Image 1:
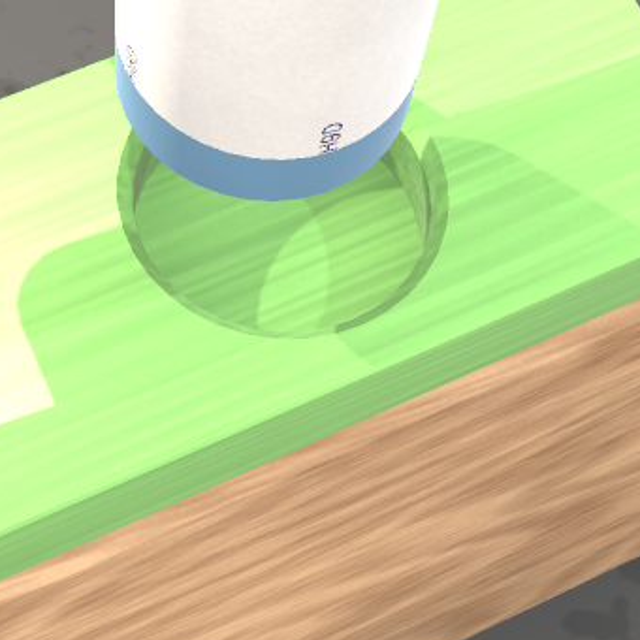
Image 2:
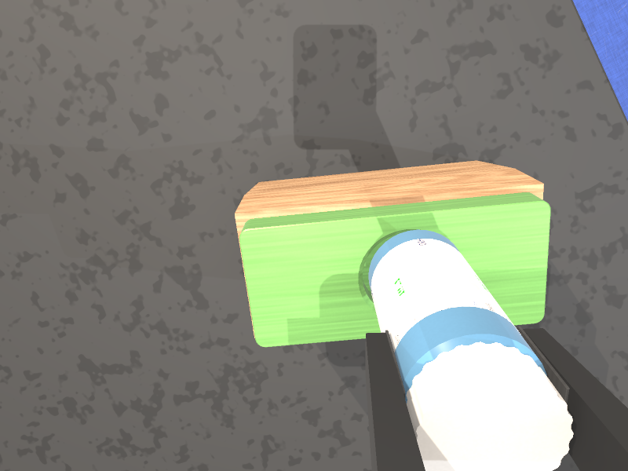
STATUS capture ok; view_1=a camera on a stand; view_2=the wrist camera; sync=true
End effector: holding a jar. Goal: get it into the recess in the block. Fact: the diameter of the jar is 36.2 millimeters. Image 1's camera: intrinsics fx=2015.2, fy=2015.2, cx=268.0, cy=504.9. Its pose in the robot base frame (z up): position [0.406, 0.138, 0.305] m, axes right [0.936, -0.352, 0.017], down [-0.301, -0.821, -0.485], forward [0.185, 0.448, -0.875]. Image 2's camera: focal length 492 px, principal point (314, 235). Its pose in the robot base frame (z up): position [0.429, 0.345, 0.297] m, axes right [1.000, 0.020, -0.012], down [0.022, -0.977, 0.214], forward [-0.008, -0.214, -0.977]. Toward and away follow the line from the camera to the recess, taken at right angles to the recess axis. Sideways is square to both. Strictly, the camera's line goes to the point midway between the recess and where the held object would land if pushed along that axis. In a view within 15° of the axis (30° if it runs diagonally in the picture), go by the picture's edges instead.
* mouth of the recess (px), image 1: (283, 190)
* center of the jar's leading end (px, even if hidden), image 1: (262, 80)
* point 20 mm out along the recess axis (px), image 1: (297, 100)
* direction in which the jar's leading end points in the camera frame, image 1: [-0.08, 0.37, 0.92]
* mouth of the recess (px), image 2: (409, 277)
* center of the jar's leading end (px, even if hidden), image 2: (414, 272)
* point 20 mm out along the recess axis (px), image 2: (418, 299)
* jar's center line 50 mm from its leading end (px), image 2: (448, 344)
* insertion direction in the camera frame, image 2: [0.00, -0.33, 0.94]
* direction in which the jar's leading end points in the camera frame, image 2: [0.00, -0.35, 0.94]
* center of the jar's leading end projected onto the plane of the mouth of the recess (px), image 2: (408, 259)
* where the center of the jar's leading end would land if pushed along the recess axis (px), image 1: (255, 140)

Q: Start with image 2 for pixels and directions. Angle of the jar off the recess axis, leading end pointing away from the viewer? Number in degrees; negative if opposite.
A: -1

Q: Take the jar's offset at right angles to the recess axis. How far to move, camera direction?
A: 7.6 mm away from the camera.

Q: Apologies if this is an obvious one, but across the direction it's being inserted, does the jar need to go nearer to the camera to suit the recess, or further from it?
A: further

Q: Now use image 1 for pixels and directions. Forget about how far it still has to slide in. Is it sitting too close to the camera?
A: No
